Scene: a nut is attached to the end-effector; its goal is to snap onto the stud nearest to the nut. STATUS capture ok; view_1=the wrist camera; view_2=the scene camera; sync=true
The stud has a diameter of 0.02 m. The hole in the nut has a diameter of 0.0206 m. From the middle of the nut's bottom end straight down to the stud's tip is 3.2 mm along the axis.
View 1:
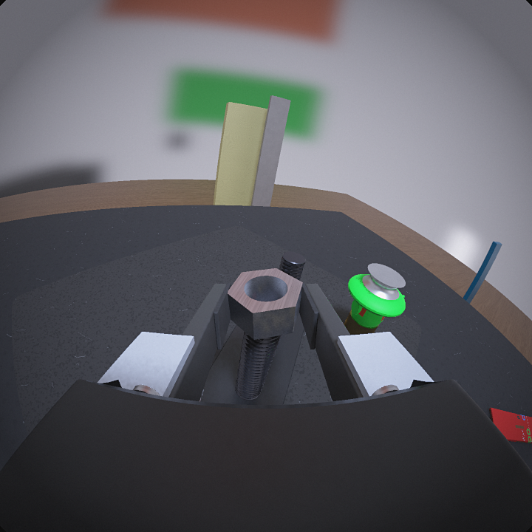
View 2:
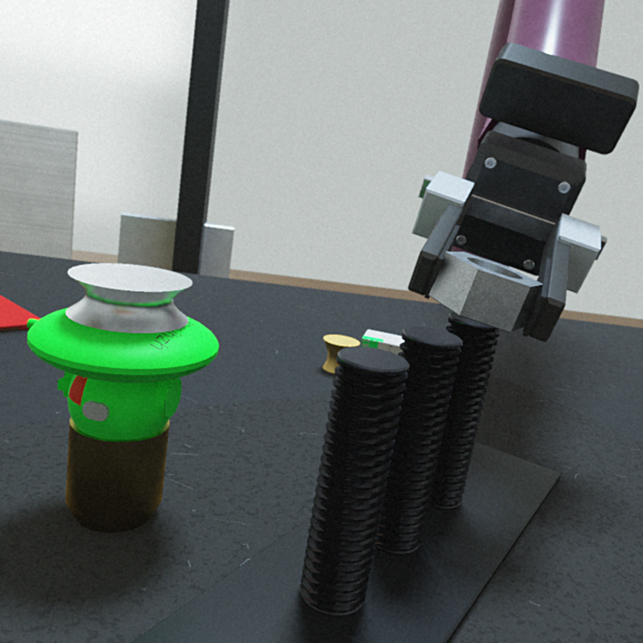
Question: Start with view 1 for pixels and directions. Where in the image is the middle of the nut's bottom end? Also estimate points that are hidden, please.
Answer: (265, 314)
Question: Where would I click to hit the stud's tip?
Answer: (265, 322)
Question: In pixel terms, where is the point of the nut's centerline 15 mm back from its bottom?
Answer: (265, 291)
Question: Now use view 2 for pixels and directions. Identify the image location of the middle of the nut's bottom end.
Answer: (476, 311)
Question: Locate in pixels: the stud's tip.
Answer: (475, 318)
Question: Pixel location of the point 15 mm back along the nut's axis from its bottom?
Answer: (492, 273)
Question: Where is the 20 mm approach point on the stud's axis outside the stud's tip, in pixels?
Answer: (486, 265)
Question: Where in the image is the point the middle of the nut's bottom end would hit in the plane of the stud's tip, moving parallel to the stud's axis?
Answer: (474, 320)
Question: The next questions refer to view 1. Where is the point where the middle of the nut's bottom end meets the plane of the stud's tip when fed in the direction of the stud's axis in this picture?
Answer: (264, 318)
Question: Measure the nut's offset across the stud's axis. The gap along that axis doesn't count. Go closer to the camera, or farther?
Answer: Closer.
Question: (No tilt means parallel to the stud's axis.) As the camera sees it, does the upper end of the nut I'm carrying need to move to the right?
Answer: Yes
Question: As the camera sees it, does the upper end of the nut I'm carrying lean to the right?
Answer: No
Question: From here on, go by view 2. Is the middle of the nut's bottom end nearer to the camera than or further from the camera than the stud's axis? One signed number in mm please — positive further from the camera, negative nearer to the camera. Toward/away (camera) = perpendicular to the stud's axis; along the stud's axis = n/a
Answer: -2.5
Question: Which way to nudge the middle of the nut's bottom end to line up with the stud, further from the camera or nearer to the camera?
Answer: further
